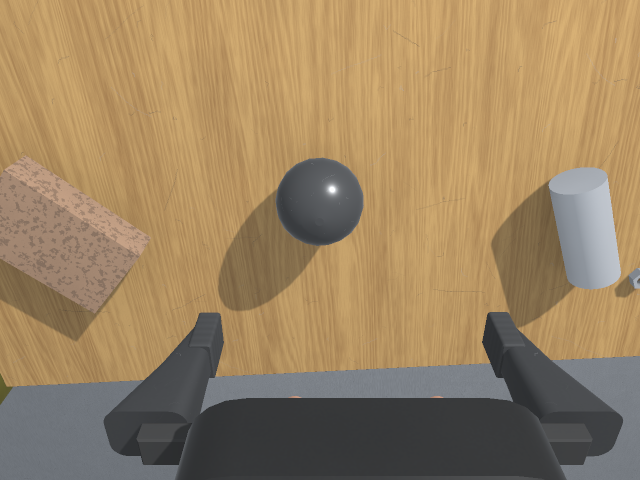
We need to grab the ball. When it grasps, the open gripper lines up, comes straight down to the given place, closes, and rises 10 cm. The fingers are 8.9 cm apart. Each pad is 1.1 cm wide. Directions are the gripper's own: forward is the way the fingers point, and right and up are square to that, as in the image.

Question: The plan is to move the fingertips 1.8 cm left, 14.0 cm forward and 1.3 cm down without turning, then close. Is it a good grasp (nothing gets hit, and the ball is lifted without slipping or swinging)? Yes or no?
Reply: Yes

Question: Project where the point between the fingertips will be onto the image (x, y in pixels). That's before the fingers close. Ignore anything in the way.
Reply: (310, 194)

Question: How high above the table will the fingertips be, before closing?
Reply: 3.1 cm

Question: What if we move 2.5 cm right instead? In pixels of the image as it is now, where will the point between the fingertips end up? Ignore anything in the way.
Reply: (426, 327)

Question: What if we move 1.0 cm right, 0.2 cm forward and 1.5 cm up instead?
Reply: (383, 288)
